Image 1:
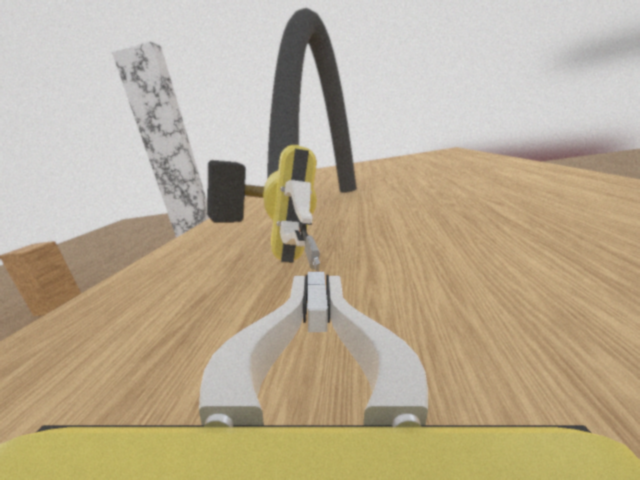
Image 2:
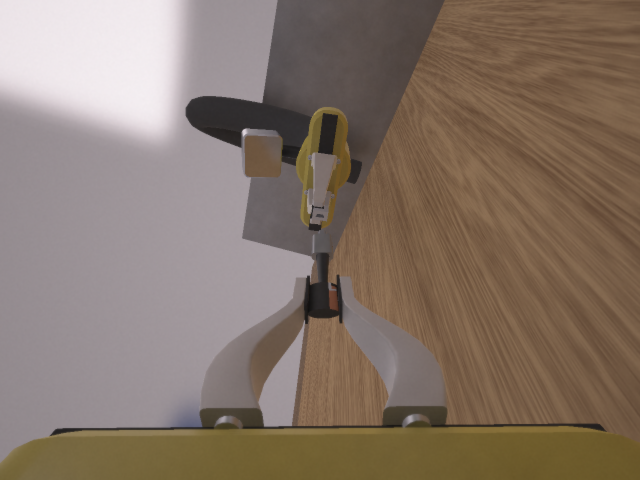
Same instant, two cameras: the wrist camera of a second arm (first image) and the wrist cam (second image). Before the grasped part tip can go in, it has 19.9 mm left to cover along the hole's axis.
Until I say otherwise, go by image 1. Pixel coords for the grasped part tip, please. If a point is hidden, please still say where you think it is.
[317, 267]

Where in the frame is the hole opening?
[316, 282]

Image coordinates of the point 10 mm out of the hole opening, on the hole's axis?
[315, 272]

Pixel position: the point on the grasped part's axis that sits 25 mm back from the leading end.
[311, 250]

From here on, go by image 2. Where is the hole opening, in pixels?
[320, 215]

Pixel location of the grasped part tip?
[322, 231]

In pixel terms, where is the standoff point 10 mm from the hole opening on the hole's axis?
[319, 222]

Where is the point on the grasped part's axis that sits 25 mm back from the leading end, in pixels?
[322, 247]

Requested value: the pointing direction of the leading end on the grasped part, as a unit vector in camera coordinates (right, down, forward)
[0.00, -0.38, 0.93]

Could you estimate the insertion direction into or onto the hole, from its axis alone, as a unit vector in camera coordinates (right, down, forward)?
[0.05, -0.49, 0.87]

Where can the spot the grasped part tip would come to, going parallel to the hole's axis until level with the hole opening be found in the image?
[323, 217]

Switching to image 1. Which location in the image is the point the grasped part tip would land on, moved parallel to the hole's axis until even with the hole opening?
[318, 286]

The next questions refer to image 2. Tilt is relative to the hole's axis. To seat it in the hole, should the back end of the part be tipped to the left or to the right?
left

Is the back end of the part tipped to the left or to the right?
right

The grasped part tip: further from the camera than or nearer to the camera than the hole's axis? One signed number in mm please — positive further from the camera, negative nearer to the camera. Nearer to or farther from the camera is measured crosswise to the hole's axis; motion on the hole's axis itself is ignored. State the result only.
1.3

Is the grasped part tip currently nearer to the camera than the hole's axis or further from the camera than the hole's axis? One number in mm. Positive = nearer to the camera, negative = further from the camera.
-1.3

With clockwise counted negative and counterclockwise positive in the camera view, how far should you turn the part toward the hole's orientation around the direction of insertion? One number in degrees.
-9°

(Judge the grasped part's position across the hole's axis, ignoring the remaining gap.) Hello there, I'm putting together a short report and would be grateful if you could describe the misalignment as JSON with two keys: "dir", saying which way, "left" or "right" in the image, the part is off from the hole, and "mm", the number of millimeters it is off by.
{"dir": "right", "mm": 2.4}

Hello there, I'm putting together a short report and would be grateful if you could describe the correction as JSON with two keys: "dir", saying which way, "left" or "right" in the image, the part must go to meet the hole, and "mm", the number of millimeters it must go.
{"dir": "left", "mm": 2.4}

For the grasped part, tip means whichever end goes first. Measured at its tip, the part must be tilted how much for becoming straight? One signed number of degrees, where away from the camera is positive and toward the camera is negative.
-7°

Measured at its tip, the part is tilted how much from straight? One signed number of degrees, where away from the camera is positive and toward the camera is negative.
+7°

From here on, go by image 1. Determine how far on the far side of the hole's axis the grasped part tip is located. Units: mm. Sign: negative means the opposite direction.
2.5

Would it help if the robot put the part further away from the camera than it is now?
No
